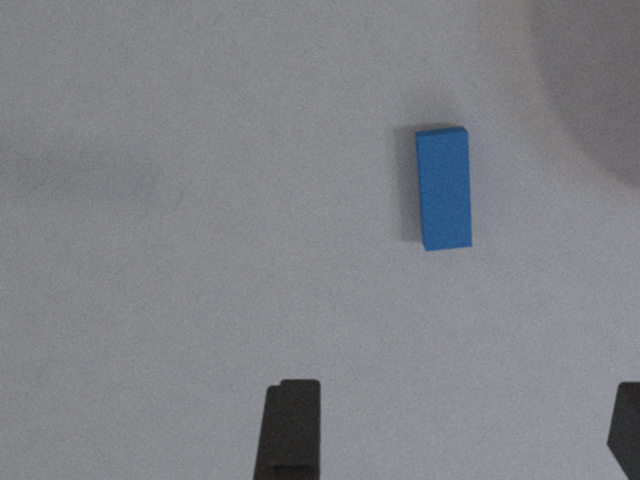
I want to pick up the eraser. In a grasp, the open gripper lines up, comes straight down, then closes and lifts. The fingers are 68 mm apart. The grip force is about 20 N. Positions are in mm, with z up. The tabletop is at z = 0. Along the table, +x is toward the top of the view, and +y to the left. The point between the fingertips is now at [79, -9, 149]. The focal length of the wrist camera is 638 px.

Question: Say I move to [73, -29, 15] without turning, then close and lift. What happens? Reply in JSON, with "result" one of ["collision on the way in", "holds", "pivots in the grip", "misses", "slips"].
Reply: {"result": "misses"}

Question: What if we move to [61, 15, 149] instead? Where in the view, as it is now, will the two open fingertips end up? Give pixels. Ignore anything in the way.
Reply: [224, 472] and [502, 475]

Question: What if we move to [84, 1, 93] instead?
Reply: [292, 288] and [509, 289]

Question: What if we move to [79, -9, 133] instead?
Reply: [321, 373] and [584, 375]

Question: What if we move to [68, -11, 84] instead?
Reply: [330, 323] and [532, 324]
